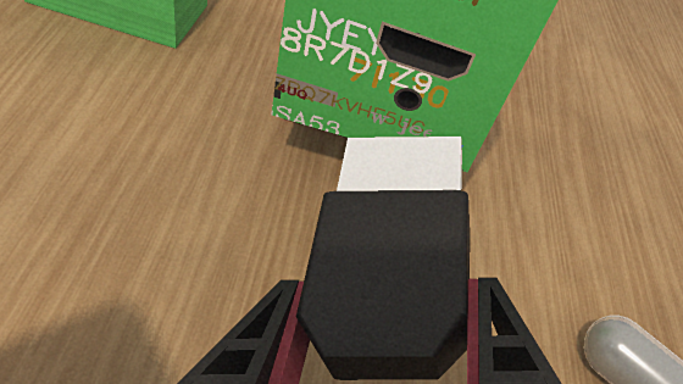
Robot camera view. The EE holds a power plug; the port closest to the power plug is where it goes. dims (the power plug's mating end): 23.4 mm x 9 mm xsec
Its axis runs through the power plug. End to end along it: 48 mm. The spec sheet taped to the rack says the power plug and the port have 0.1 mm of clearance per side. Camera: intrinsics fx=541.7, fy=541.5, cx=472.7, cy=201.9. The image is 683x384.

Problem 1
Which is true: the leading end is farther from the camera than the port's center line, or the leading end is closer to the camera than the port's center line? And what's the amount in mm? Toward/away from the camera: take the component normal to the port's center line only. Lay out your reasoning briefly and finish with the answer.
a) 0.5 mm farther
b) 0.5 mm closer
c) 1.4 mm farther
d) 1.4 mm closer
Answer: Leading end at [407, 151], port at [423, 54]
Gap along the axis ≈ 38.6 mm
Pushed straight in, it lands at [424, 50]
Its miss has a component of 4.6 px closer to the camera
Scale that way ≈ 3.29 px/mm
Offset = 4.6 / 3.29 = 1.4 mm
=> d
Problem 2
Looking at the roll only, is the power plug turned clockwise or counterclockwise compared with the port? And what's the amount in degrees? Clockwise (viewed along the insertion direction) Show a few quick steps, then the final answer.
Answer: Across its leading end, its midline runs from [352, 151] to [462, 150]
Matched to the port, that would run from [352, 137] to [458, 164]
So it's rolled about 22° counterclockwise
=> 22° counterclockwise
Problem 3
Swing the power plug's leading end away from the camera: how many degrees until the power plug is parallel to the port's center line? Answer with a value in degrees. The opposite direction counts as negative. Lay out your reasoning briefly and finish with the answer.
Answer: If it were straight, the power plug would be seen about 44° from end-on
It's seen about 47° from end-on
Its tail end leans 47 - 44 = 3° farther from the camera, so its leading end points closer to the camera
=> 3
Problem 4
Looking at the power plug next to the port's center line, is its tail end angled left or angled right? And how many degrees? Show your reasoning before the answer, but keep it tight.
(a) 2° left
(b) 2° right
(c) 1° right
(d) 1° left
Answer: Leading end at [407, 151]
30 mm back along its center line: [393, 273]
If it were straight, that would be at [386, 267]
The difference has a component of 7.6 px right
At about 5.69 px/mm, that's 7.6 / 5.69 = 1.3 mm
Its tail end leans asin(1.3 / 30) = 2° that way, so its leading end points left
=> b
